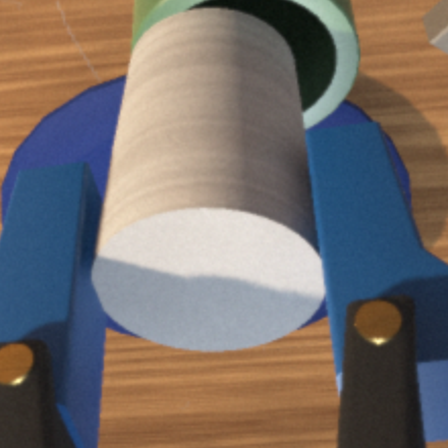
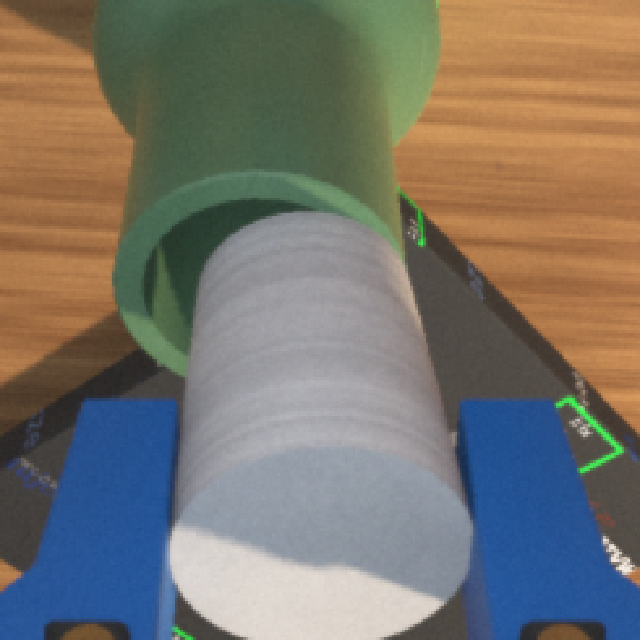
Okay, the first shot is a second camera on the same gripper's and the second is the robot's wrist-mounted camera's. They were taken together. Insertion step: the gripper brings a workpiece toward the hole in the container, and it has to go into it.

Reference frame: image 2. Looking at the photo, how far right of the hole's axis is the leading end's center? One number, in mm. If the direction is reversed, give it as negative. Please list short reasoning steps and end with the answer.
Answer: Leading end at (303, 297), hole at (260, 291)
Gap along the axis ≈ 0.7 mm
Pushed straight in, it lands at (303, 293)
Its miss has a component of 43.5 px right
Scale that way ≈ 8.69 px/mm
Offset = 43.5 / 8.69 = 5.0 mm
Answer: +5.0
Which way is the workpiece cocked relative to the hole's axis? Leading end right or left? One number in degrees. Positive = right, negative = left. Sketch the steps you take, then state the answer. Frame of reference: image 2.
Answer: Leading end at (303, 297)
30 mm back along its center line: (317, 494)
If it were straight, that would be at (306, 500)
The difference has a component of 11.8 px right
At about 10.31 px/mm, that's 11.8 / 10.31 = 1.1 mm
Its tail end leans asin(1.1 / 30) = 2° that way, so its leading end points left
Answer: -2
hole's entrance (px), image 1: (245, 64)
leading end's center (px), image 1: (212, 71)
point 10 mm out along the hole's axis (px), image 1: (248, 111)
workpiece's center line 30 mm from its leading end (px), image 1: (209, 235)
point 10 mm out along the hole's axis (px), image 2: (258, 351)
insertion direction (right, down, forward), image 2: [0.00, -0.60, 0.80]
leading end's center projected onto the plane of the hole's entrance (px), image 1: (211, 68)
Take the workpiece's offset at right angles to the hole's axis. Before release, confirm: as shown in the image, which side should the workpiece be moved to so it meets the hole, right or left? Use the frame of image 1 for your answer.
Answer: Right
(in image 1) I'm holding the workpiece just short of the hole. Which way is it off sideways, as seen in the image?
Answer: Left.
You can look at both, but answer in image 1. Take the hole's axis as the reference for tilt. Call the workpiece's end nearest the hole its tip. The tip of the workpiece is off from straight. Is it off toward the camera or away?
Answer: toward
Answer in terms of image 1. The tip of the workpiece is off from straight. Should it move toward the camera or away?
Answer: away
